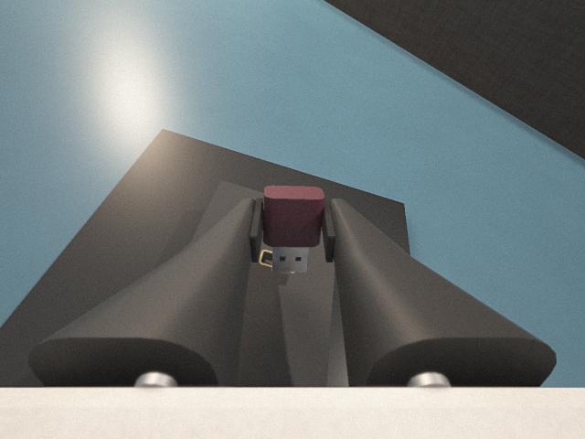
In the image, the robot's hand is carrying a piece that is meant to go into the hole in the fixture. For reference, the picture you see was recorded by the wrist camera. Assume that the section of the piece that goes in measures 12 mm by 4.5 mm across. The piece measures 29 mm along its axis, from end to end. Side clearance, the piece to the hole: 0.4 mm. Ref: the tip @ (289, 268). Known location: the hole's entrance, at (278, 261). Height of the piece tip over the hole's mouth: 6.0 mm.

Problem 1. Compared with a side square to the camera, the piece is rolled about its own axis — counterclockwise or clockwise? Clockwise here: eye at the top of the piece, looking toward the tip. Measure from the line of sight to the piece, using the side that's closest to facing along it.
counterclockwise
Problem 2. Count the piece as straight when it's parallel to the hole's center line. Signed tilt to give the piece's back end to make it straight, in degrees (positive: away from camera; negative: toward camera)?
-17.6°
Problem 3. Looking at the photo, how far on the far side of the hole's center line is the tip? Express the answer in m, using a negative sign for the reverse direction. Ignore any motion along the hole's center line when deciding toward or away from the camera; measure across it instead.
-0.0052
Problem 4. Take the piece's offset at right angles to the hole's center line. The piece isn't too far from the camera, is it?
No, it isn't.
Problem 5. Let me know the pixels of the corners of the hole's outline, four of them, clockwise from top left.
(263, 251), (295, 260), (293, 271), (260, 262)
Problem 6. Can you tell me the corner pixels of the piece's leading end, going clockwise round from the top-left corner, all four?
(272, 264), (305, 265), (306, 272), (272, 272)
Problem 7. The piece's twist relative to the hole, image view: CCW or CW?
CCW
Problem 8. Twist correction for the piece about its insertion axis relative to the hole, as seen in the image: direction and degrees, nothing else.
clockwise 9.3°
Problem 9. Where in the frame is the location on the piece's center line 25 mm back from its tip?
(293, 204)
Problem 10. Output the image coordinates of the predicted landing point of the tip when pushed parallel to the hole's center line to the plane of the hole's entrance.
(285, 277)
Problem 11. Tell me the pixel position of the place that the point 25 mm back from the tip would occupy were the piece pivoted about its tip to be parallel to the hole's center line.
(310, 224)
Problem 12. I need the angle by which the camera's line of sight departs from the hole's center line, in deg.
34.8°
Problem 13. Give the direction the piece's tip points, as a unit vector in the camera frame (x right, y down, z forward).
[-0.06, 0.88, 0.47]
